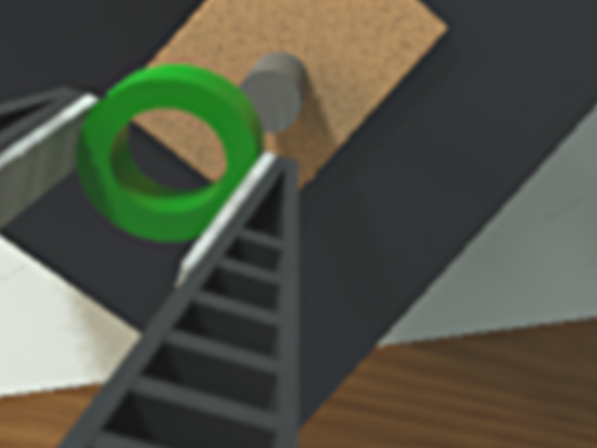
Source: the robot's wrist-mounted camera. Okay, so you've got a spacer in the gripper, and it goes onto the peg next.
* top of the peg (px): x=267, y=102
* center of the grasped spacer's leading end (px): x=181, y=141
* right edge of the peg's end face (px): x=301, y=101
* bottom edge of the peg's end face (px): x=269, y=133
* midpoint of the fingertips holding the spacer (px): x=176, y=155
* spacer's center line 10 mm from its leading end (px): x=169, y=160
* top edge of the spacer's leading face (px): x=174, y=63
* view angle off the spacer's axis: 21°
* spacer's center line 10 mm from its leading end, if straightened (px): x=170, y=155
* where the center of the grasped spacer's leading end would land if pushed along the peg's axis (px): x=219, y=96

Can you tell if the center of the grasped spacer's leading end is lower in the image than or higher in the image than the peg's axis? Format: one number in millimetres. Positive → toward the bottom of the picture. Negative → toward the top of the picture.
-1.6

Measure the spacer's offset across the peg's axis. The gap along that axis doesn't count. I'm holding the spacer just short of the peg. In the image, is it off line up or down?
up

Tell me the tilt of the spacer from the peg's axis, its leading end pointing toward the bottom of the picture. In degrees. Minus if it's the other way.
-4

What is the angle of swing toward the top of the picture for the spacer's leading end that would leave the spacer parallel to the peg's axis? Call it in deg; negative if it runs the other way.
-4

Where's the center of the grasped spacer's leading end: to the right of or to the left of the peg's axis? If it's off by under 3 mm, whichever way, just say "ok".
left
